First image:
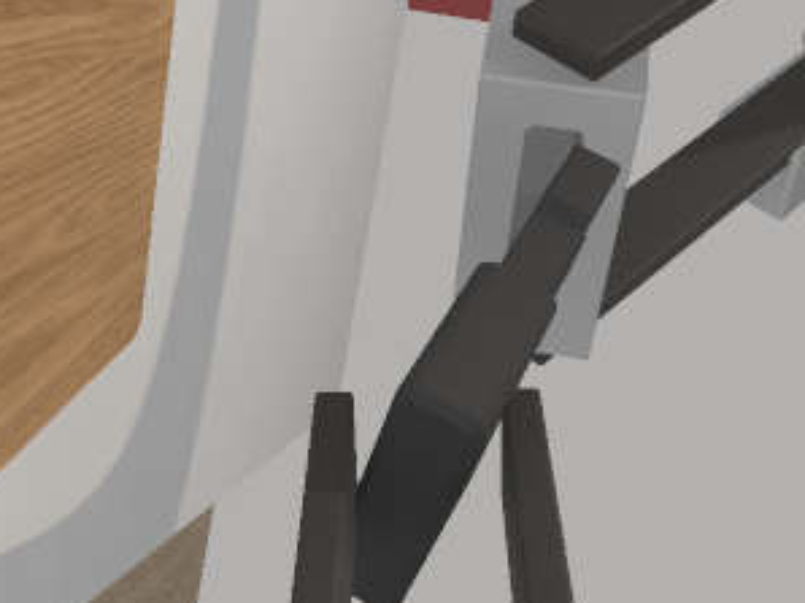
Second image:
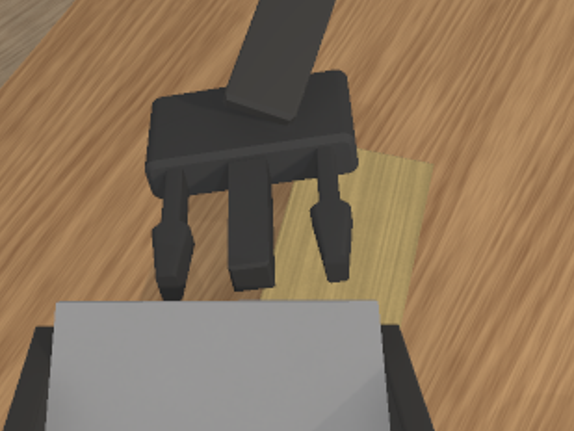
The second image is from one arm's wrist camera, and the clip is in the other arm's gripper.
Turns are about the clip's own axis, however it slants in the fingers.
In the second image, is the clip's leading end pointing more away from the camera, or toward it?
Toward
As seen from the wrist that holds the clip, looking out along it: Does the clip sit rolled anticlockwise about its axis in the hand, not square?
No
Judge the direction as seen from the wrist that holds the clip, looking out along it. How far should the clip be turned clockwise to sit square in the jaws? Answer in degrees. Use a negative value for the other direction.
-17
